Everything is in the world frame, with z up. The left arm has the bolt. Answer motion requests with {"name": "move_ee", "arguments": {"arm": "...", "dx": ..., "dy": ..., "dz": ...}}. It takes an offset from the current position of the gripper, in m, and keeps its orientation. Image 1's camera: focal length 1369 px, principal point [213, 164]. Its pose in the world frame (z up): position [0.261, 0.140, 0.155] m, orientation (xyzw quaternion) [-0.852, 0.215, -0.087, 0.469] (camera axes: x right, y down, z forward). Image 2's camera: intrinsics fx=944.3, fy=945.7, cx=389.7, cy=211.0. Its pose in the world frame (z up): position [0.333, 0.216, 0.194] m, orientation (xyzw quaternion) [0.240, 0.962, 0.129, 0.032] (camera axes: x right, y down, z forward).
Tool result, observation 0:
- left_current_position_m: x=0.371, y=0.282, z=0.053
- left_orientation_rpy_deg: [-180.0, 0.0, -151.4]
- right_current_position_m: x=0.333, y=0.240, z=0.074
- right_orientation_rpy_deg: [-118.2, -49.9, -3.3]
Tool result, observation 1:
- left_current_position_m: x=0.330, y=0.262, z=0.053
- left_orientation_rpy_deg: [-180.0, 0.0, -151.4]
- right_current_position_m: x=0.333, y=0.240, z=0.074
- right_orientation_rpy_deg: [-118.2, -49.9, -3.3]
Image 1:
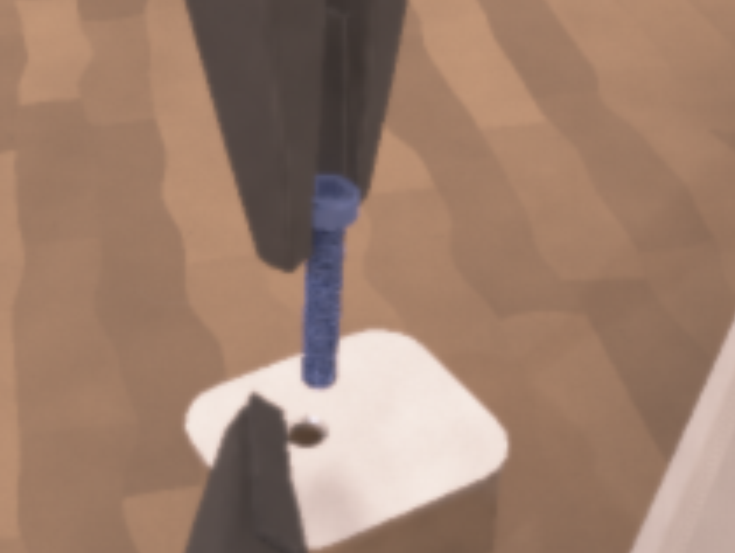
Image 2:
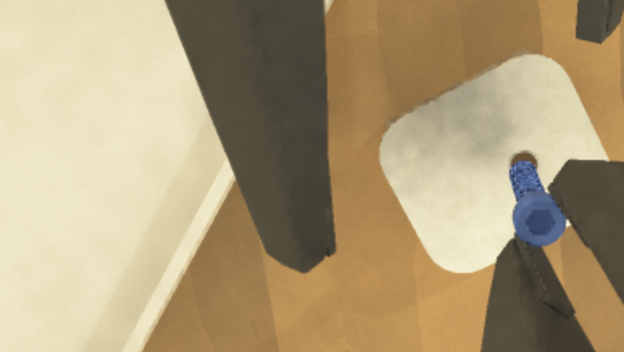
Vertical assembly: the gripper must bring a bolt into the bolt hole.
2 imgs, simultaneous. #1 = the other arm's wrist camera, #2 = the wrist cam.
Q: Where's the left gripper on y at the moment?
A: 0.262 m
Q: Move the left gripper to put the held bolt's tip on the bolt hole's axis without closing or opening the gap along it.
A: {"name": "move_ee", "arguments": {"arm": "left", "dx": -0.001, "dy": 0.002, "dz": 0.000}}
